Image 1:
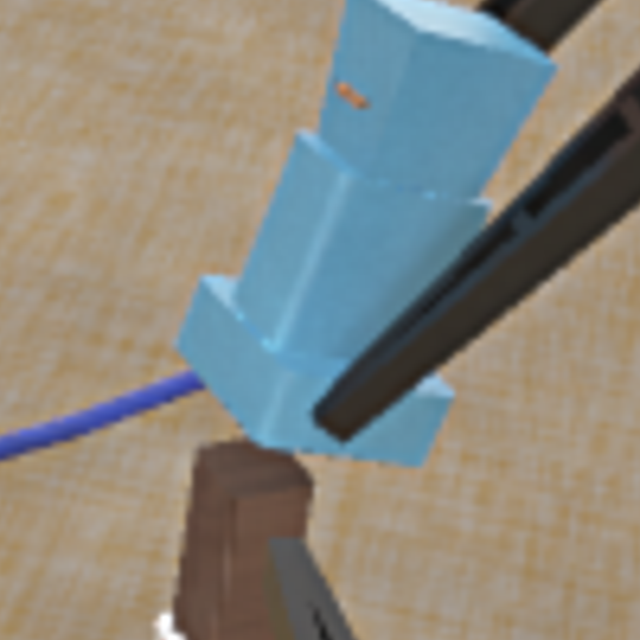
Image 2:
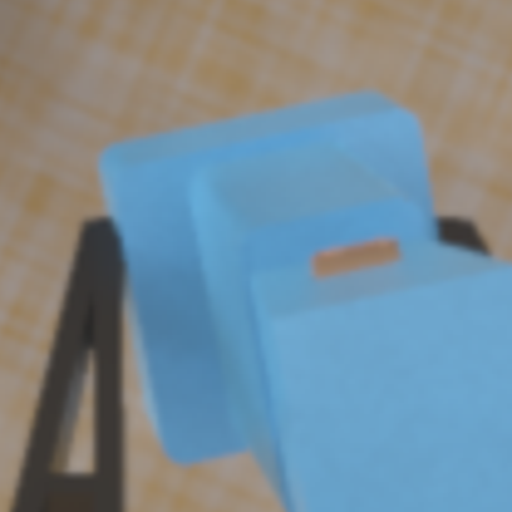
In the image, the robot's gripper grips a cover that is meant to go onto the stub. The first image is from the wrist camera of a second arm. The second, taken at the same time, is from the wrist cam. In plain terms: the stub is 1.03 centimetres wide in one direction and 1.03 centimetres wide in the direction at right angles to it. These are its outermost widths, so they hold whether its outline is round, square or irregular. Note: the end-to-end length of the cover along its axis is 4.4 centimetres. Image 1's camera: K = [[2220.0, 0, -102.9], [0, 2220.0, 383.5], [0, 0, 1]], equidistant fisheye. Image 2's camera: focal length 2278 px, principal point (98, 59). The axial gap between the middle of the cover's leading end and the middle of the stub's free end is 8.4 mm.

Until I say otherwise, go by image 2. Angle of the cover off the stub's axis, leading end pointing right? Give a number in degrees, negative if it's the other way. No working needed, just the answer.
-7
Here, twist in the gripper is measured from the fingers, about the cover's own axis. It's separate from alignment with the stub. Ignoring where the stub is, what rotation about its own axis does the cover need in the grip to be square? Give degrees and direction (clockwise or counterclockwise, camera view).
11° clockwise
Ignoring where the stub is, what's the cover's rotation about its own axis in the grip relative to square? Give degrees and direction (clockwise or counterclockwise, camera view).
11° counterclockwise
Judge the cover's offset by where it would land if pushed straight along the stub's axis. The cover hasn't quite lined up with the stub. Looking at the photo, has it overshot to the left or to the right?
It has overshot to the left.
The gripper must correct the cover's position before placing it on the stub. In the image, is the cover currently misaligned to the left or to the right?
To the left
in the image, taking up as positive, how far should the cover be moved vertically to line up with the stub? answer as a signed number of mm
+3.2 mm
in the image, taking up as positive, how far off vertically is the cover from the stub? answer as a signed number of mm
-3.2 mm
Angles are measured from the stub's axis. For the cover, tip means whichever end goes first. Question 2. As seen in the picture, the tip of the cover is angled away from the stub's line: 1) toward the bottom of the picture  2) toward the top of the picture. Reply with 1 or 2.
2
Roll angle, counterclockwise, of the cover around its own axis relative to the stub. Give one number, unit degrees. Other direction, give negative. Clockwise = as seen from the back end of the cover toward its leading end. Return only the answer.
-3
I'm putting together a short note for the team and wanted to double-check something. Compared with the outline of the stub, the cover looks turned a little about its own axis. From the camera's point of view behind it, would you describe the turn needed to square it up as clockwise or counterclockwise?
Counterclockwise
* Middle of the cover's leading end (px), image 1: (297, 406)
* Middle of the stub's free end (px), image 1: (255, 465)
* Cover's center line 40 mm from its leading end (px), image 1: (440, 59)
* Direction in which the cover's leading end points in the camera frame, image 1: [-0.30, 0.86, 0.40]
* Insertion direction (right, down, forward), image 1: [-0.04, 0.83, 0.55]
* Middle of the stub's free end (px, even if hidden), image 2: (272, 222)
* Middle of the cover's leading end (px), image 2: (267, 259)
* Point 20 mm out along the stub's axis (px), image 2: (294, 205)
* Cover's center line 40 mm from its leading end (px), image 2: (403, 425)
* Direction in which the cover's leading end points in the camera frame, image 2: [-0.12, -0.15, 0.98]
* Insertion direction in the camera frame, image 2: [0.00, 0.13, 0.99]
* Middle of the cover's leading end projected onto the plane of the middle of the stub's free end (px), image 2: (259, 263)
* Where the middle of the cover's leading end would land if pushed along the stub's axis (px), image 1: (286, 470)
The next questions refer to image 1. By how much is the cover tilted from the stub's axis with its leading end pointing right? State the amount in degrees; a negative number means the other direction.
-13
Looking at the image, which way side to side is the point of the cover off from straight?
Left
